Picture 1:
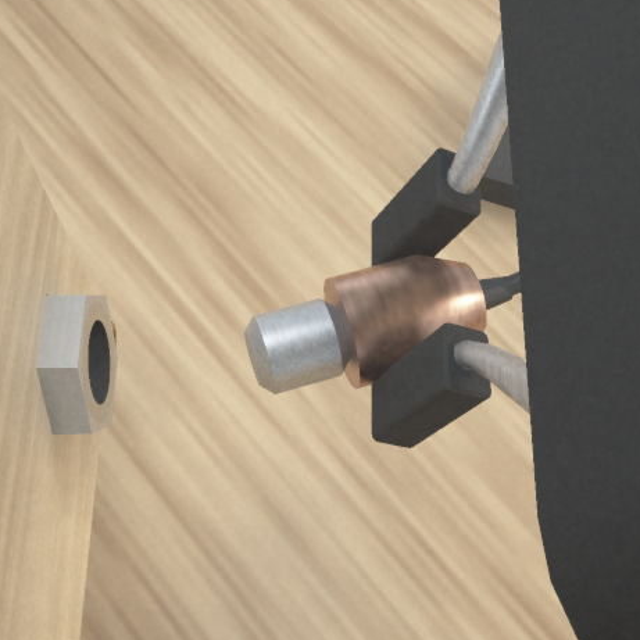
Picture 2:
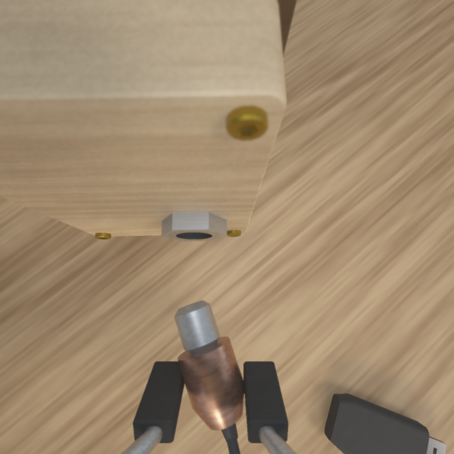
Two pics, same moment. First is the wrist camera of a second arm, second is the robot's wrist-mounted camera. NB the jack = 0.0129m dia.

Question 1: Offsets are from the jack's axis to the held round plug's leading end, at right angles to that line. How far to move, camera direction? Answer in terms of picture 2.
1.9 mm away from the camera.
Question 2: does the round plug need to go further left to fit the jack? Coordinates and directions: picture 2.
no
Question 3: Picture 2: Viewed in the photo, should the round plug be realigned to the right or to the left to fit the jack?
Right
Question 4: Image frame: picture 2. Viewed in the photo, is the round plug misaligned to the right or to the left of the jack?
Left
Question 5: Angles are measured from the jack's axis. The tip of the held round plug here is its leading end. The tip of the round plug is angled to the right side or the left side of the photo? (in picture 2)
It is angled to the left side.
